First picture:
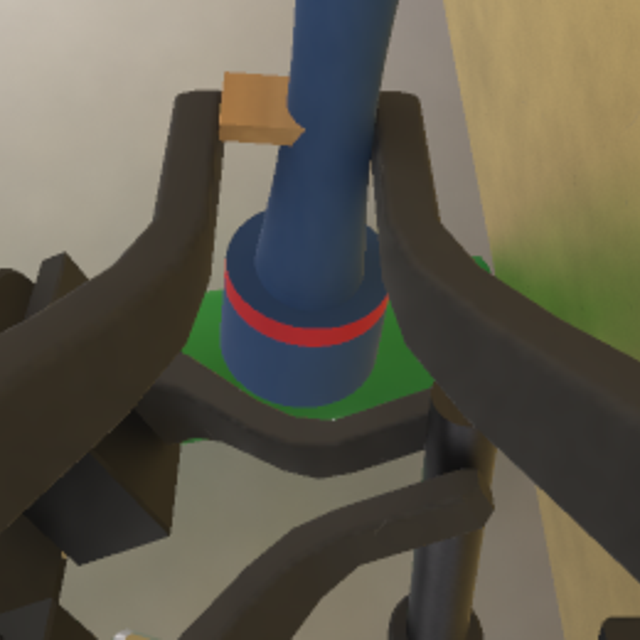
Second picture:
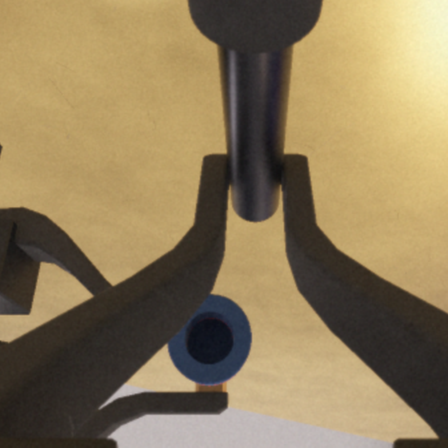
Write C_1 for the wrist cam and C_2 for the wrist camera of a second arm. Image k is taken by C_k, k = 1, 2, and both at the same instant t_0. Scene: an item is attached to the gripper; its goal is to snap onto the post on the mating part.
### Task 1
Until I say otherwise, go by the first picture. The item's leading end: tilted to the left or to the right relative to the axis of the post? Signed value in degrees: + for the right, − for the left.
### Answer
-5
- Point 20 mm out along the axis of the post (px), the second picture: [255, 238]
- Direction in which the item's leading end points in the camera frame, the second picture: [0.05, -0.45, -0.89]
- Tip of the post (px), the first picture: [467, 396]
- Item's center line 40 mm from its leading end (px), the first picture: [344, 10]
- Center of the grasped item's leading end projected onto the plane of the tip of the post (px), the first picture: [297, 459]
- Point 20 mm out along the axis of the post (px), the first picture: [484, 270]
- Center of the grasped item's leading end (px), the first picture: [298, 341]
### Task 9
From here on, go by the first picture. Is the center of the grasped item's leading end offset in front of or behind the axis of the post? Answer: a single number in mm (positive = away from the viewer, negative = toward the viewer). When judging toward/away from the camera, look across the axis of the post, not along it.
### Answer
-11
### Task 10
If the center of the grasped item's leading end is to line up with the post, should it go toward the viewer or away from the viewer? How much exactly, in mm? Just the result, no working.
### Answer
Away, 11 mm
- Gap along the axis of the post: 18 mm
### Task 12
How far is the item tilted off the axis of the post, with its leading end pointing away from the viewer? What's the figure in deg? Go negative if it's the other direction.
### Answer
2
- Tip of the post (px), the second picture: [255, 199]
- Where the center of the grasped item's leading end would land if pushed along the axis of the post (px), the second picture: [201, 315]
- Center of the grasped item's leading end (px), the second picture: [209, 337]
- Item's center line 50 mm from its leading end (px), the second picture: [213, 356]
